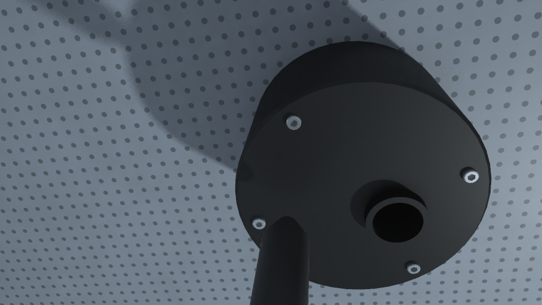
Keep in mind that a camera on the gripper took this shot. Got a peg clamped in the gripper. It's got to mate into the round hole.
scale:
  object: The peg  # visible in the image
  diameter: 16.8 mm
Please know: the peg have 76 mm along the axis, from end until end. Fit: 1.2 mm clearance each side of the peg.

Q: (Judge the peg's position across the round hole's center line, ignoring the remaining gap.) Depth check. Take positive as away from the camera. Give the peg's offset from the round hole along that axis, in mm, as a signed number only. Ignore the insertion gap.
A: -11.2

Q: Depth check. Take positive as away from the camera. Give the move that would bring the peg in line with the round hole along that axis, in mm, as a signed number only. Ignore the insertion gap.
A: +11.2

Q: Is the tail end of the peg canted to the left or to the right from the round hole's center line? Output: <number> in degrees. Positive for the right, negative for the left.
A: 0

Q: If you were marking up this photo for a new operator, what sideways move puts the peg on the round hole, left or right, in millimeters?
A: Right, 41.2 mm

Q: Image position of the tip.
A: (287,224)

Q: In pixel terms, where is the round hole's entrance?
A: (397,223)

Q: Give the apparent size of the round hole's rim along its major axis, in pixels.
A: 51 px

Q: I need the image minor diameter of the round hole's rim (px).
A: 39 px

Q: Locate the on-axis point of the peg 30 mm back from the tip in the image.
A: (281,285)

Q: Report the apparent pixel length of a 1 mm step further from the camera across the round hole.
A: 2.1

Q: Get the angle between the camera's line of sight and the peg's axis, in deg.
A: 38°

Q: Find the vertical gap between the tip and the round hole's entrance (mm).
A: 10.5 mm

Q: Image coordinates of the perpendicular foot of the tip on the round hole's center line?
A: (402,241)

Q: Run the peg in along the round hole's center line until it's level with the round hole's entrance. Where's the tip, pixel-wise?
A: (288,207)
